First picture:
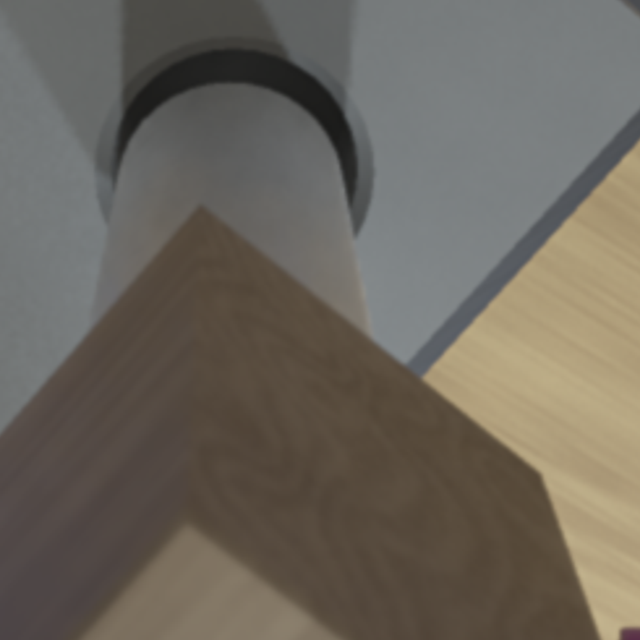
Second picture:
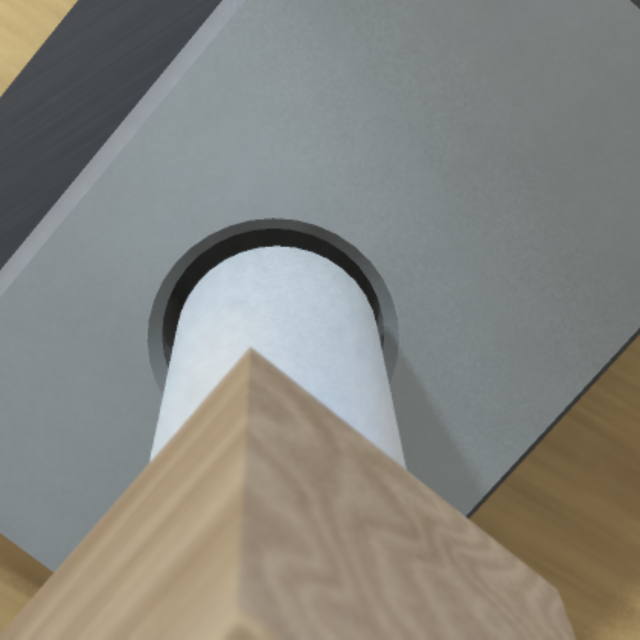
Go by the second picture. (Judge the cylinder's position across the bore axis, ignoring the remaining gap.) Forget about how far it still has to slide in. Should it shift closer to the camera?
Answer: No
